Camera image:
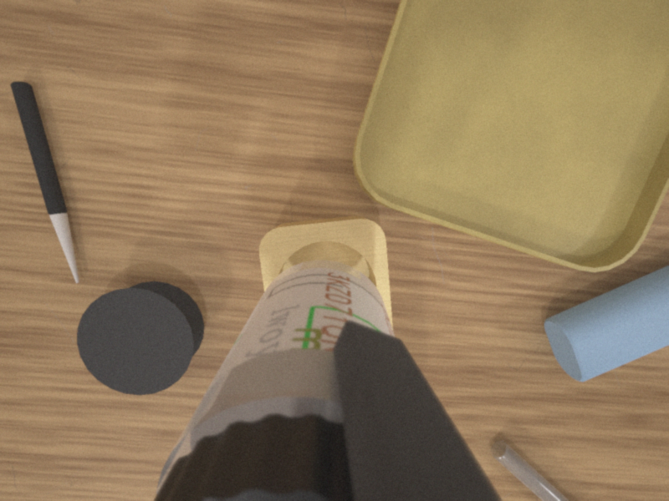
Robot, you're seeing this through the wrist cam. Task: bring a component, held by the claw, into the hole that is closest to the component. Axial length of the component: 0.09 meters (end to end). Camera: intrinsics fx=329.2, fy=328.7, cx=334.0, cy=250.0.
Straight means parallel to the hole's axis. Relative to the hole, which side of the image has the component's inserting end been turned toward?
Right
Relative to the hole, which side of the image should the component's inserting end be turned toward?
Left
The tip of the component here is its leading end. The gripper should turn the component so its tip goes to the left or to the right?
So the tip goes to the left.
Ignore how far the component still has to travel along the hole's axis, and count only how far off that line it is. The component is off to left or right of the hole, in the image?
Left
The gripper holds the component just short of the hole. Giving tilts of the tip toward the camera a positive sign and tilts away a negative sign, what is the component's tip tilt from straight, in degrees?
+6.0°
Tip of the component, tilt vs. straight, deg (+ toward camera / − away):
6.0°
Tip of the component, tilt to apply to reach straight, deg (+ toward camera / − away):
-6.0°
